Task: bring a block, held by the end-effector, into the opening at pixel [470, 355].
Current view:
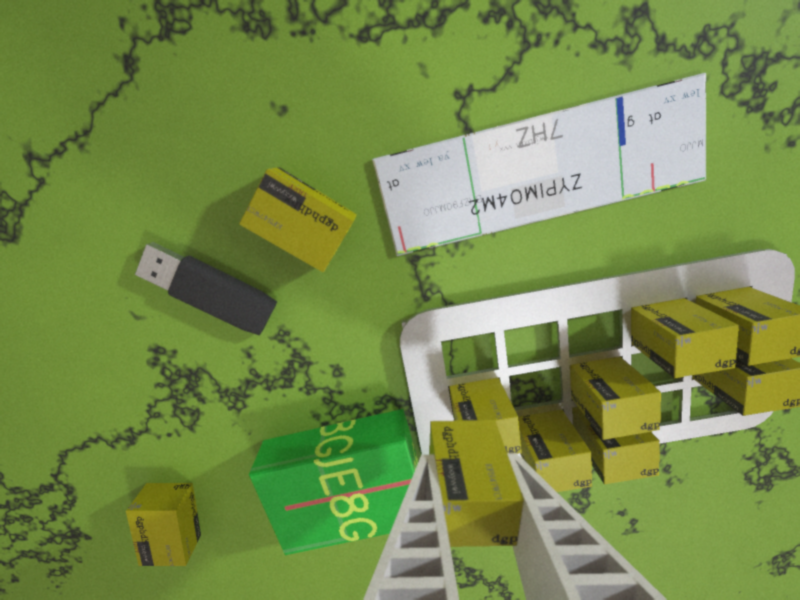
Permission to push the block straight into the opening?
No. Tilt the block's back end 2.6 degrees toward the camera, pivoting on its tip. Roll it 10.7 degrees counterclockwise, as seen from its back end. Move the block 11.6 mm right and 7.0 mm toward the camera. Then guide it straight in.
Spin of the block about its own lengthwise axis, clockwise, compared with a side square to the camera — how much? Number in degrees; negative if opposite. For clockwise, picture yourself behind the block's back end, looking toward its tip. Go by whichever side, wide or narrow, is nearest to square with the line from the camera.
14.0
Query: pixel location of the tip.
[461, 440]
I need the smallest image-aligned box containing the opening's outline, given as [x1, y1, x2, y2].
[440, 331, 499, 379]
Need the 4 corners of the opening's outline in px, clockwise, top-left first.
[440, 341], [495, 331], [499, 369], [446, 379]
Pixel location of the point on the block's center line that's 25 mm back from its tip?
[477, 509]
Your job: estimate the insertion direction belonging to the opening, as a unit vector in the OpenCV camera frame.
[-0.03, -0.33, 0.94]
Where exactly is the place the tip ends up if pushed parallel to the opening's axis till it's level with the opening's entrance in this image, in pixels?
[445, 380]
